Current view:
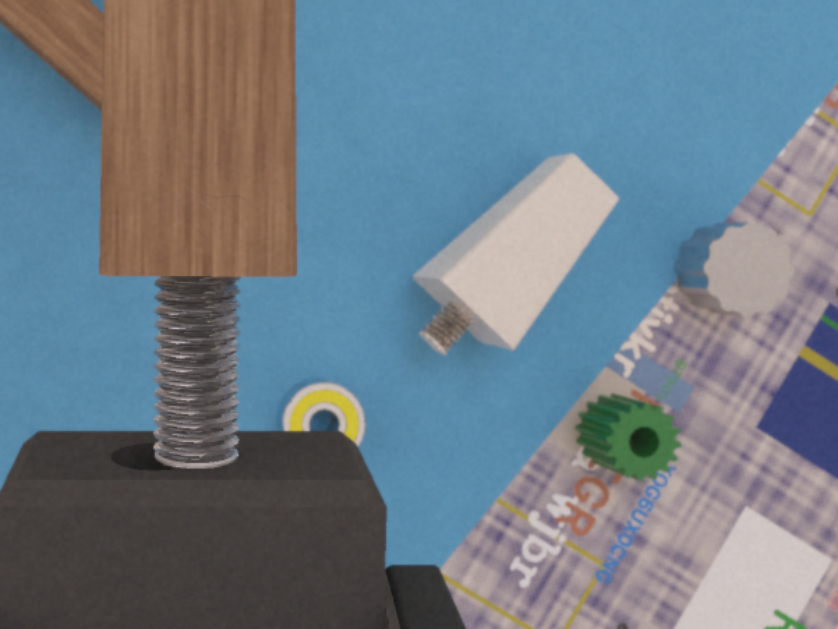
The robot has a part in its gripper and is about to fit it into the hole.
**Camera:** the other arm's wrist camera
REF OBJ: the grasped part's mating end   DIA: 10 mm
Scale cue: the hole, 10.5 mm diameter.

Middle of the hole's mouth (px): (155, 456)
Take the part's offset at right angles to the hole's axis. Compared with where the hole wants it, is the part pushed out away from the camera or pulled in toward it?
Pulled in
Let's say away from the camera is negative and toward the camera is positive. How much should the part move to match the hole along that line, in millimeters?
-1 mm
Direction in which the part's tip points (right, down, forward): [-0.01, 0.99, 0.14]
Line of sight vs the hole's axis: 72°
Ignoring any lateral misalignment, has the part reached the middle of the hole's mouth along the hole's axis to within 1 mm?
Yes
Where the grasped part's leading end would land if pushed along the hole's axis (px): (196, 459)
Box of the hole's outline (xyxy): [110, 443, 200, 470]
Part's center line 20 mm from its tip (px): (197, 286)
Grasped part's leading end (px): (196, 457)
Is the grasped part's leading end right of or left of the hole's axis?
Right
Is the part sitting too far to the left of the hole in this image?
No
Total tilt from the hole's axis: 0°
